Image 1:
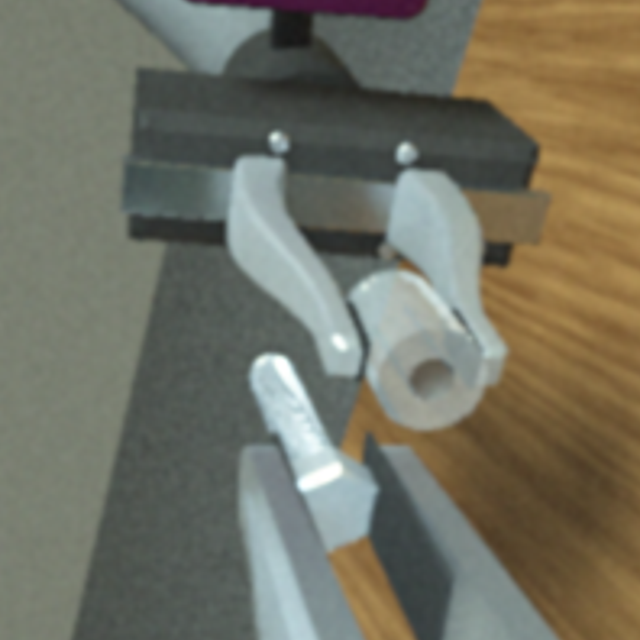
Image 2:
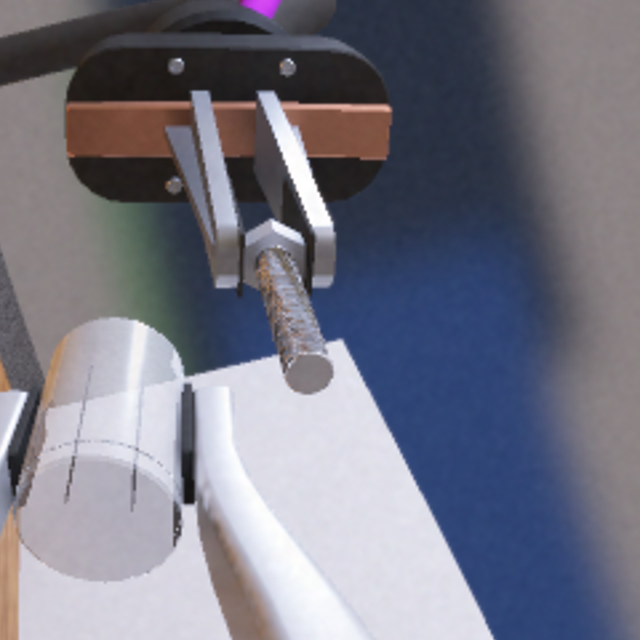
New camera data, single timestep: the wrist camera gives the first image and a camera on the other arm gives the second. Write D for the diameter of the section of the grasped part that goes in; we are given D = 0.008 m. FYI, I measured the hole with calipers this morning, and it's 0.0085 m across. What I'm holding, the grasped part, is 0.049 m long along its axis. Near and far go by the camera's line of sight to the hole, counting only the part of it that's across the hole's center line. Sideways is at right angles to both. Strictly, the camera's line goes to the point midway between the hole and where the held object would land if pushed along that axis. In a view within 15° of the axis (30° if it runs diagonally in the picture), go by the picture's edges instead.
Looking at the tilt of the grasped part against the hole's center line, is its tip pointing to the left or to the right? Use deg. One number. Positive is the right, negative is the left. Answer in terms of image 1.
-2

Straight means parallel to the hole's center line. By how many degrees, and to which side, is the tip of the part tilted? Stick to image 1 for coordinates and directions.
2° to the left

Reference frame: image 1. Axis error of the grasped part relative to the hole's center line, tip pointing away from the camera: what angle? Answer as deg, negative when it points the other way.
-1

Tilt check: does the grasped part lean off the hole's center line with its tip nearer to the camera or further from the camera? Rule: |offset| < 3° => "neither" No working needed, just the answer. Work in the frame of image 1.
neither

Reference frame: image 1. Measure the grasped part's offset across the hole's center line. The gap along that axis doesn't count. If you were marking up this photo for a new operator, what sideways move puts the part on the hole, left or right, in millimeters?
Right, 25 mm

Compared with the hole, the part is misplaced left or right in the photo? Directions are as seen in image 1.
Left

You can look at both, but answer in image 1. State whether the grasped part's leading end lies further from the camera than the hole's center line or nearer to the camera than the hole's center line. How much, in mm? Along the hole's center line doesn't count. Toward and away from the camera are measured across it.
nearer, 15 mm

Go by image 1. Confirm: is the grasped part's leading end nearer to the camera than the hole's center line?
yes

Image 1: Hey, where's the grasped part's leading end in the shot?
[272, 374]

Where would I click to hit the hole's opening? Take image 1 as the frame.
[432, 379]

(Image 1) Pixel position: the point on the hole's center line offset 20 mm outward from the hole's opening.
[464, 427]

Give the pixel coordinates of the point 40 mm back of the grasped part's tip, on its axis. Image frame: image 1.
[318, 483]

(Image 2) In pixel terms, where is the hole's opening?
[116, 377]

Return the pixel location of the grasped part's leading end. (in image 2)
[309, 374]

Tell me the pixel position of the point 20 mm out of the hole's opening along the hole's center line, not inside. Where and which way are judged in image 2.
[125, 316]

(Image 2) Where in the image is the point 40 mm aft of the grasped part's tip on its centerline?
[275, 267]

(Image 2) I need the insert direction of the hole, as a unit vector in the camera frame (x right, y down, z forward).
[0.03, 0.41, -0.91]

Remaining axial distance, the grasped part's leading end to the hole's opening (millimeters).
0 mm

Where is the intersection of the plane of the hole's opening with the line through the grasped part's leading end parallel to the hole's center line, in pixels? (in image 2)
[309, 375]

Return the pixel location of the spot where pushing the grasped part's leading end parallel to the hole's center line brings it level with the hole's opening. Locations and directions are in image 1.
[271, 374]
